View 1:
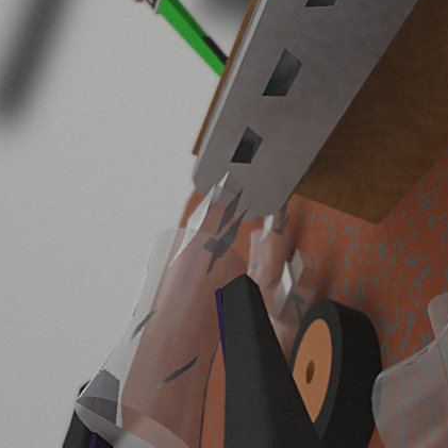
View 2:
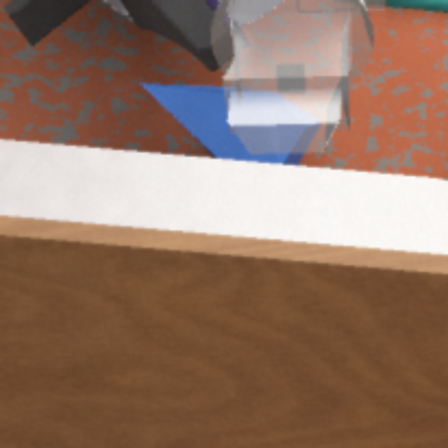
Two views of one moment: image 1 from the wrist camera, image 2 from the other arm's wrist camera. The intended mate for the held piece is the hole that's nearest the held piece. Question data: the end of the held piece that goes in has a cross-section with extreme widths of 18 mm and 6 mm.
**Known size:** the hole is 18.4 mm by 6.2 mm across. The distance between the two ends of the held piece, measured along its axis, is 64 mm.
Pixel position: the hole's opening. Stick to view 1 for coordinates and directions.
(247, 148)
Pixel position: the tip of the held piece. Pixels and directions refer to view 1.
(225, 190)
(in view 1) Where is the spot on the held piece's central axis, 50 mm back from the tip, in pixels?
(161, 365)
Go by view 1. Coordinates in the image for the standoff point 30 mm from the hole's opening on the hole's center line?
(230, 225)
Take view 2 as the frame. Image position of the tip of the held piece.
(284, 138)
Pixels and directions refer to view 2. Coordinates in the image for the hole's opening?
(281, 235)
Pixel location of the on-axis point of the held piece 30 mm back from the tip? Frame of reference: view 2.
(293, 21)
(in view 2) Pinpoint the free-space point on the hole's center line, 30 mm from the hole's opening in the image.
(290, 121)
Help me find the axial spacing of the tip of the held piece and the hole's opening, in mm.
19.8 mm
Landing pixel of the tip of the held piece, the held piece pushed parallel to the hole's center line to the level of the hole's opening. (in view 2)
(279, 216)
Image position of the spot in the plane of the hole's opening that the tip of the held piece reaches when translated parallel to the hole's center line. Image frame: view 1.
(237, 142)
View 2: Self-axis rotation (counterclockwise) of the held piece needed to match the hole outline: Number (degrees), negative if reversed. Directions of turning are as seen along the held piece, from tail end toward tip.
8
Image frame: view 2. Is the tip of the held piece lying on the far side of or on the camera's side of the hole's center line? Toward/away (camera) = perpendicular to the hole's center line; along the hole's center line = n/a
camera's side
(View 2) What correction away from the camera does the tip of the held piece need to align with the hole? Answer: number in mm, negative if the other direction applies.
3.6
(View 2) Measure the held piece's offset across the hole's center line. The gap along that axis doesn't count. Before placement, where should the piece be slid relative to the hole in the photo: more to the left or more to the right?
It should be slid more to the right.
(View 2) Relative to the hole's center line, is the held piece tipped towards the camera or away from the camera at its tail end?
towards
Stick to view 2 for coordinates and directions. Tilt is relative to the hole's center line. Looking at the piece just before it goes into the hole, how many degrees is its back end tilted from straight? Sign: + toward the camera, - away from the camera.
+5°
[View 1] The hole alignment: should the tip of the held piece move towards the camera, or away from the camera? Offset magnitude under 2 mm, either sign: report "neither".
neither
